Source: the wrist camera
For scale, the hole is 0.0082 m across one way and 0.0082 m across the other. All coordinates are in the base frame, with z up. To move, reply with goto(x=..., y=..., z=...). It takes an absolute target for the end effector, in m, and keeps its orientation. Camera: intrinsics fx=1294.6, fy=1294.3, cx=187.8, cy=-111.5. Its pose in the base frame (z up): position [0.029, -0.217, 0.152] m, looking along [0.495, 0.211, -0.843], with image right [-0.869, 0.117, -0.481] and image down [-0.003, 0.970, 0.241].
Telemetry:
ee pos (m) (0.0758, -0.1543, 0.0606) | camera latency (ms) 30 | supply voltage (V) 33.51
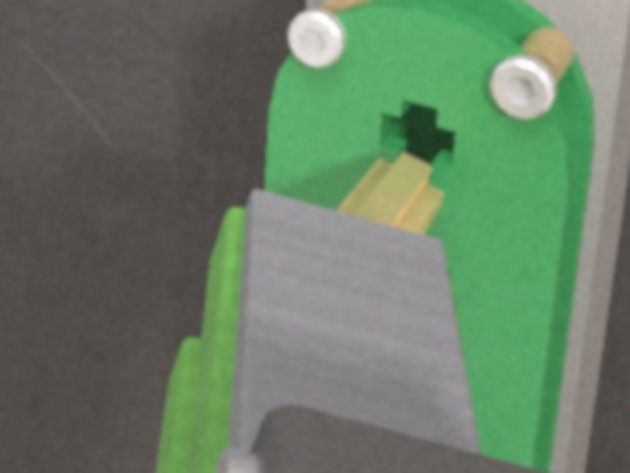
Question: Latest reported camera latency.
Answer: 30 ms
